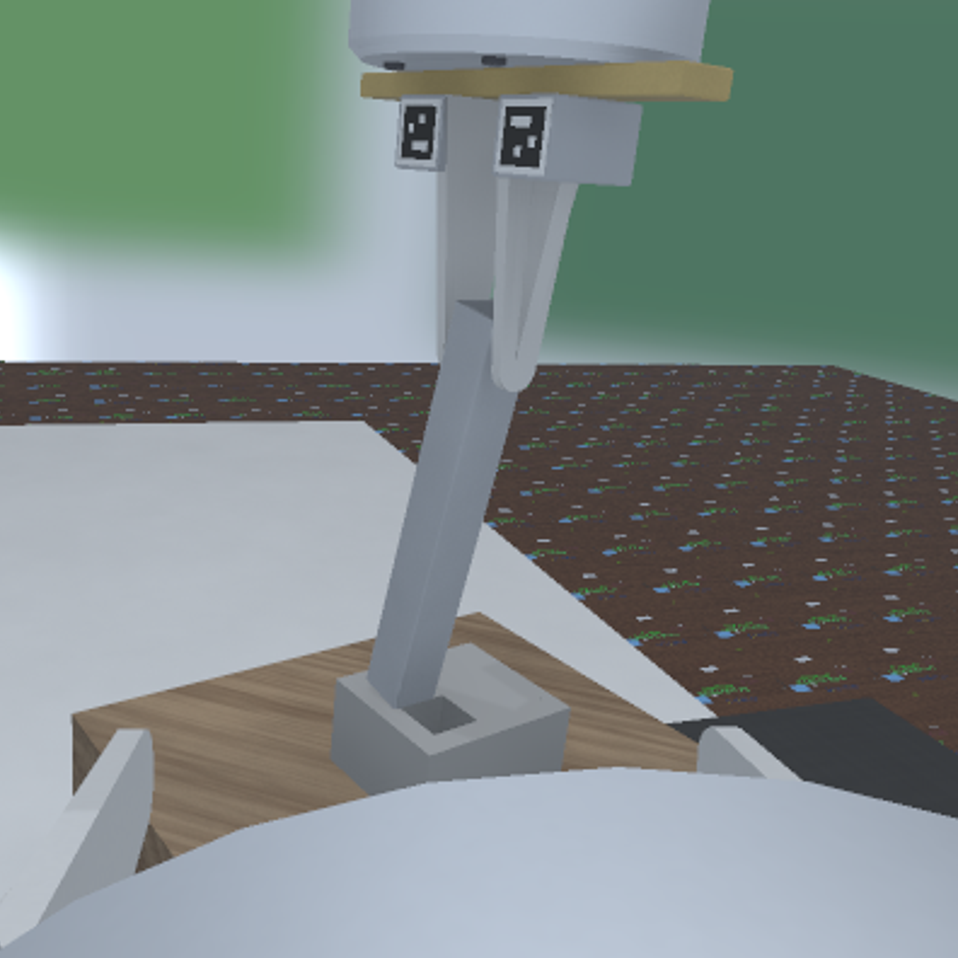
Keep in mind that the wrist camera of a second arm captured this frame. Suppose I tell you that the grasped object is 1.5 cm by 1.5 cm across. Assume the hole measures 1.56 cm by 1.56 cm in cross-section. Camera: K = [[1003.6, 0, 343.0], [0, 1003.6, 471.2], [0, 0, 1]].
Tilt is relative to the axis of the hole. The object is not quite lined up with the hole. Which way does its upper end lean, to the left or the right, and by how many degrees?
To the right, 7°
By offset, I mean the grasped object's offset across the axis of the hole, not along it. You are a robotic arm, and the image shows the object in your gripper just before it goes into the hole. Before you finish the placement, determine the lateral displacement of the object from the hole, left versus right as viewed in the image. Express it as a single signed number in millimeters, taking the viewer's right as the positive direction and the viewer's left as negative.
-12 mm
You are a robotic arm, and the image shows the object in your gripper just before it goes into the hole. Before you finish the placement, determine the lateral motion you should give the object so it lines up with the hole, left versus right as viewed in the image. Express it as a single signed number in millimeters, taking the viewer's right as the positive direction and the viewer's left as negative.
+12 mm
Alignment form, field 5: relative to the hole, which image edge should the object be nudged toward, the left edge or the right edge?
Right edge
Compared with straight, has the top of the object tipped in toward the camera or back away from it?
It has tipped 8 degrees in toward the camera.
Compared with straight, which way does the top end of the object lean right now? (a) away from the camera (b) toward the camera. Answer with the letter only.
b
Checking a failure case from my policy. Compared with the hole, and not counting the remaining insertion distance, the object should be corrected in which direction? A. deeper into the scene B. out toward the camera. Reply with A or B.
B
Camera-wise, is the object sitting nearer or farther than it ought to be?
farther
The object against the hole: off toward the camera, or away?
away
